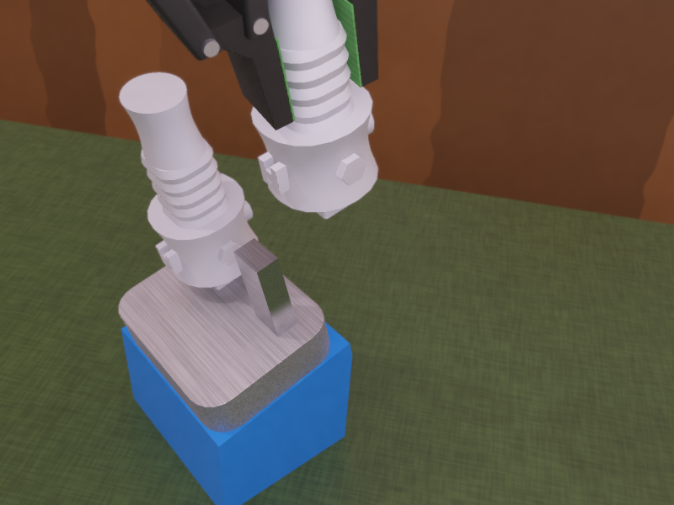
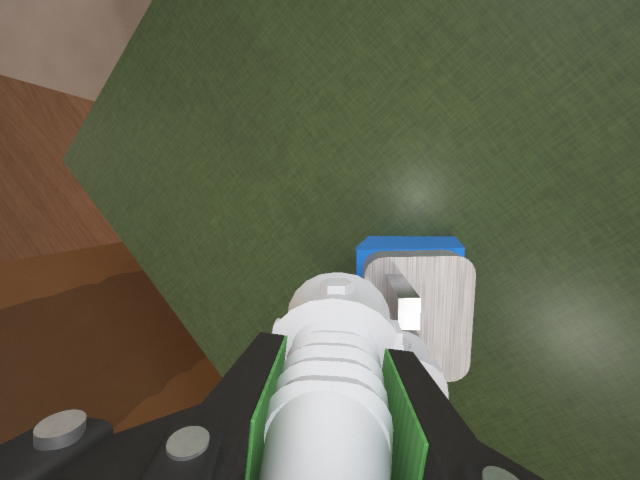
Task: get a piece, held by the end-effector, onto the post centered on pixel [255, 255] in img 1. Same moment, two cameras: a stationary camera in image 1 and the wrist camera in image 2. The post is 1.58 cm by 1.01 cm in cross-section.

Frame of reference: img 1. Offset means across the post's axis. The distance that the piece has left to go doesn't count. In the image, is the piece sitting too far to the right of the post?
Yes
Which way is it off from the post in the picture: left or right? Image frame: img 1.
Right
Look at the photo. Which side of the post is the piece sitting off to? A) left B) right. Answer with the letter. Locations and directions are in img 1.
B
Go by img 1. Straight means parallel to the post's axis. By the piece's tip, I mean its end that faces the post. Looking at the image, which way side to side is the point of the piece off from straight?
Left
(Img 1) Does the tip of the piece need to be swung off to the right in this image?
Yes.
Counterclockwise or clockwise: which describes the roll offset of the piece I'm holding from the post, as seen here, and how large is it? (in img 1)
Clockwise, 2°.
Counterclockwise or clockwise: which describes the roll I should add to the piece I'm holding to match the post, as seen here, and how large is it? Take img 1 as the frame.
Counterclockwise, 2°.
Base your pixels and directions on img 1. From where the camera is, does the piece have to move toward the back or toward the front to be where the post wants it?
front
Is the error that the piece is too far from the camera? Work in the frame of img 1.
Yes
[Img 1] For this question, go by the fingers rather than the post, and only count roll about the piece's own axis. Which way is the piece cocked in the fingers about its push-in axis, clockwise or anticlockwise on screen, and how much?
anticlockwise, 7°
